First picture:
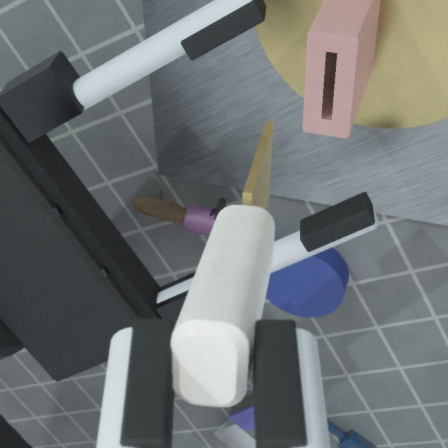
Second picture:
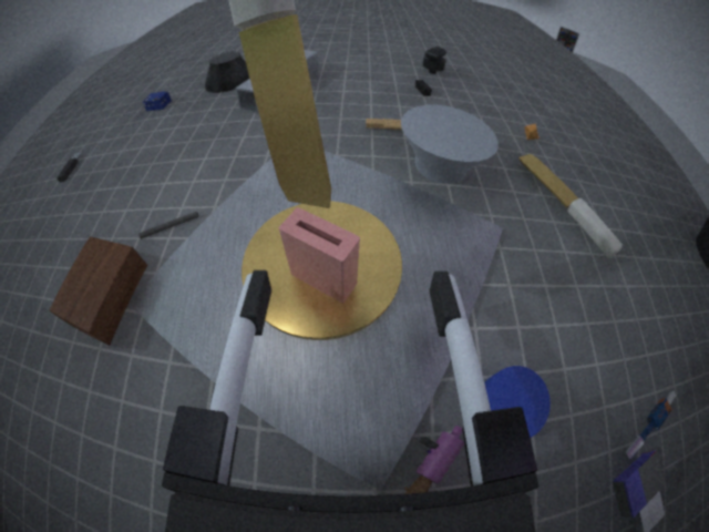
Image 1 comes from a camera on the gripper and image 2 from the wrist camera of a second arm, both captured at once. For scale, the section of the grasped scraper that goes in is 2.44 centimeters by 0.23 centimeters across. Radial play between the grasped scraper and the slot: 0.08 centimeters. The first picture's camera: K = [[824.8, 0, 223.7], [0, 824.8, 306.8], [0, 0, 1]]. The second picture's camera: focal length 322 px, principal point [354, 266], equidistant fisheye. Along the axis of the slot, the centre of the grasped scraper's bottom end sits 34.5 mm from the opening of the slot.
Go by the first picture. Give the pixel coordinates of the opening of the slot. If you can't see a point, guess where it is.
[328, 87]
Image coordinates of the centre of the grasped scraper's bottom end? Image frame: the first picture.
[269, 151]
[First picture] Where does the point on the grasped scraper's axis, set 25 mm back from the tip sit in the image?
[262, 178]
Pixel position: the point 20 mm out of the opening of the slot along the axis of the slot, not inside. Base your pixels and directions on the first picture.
[315, 117]
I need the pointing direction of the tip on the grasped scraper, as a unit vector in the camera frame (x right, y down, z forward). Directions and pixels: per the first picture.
[0.14, -0.48, 0.87]
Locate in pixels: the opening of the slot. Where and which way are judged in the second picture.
[318, 232]
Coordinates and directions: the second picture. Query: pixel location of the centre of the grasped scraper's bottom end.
[308, 204]
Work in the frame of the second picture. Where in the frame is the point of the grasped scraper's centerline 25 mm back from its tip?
[293, 144]
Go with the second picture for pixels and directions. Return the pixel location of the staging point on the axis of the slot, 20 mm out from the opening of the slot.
[315, 205]
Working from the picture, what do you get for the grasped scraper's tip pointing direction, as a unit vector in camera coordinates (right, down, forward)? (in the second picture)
[0.14, 0.75, 0.65]
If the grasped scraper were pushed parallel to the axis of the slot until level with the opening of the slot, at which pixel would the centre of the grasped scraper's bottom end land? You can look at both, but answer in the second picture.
[315, 253]
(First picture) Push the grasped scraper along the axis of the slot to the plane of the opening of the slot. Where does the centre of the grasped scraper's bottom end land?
[295, 97]
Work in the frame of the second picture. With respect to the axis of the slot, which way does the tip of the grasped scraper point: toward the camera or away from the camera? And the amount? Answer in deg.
Toward, 18 deg
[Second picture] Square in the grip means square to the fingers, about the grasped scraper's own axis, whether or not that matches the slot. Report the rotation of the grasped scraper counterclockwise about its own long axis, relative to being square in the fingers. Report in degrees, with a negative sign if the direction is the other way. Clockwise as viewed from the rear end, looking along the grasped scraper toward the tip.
-1
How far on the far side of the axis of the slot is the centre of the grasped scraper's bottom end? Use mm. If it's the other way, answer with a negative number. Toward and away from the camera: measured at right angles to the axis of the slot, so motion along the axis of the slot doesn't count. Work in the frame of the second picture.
-12.6
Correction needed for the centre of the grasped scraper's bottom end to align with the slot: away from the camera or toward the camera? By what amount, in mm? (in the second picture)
Away, 12.6 mm
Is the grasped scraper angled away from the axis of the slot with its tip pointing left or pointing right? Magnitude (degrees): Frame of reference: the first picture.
Left, 4 deg
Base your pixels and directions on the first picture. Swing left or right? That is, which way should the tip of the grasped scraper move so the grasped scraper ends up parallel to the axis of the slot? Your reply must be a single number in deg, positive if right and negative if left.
4
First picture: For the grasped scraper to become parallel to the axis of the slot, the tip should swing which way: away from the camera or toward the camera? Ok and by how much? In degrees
Toward, 19 deg
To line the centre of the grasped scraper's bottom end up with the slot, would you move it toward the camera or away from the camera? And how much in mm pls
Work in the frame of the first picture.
Toward, 9.2 mm
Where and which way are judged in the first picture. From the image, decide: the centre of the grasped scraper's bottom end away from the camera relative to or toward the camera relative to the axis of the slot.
Away
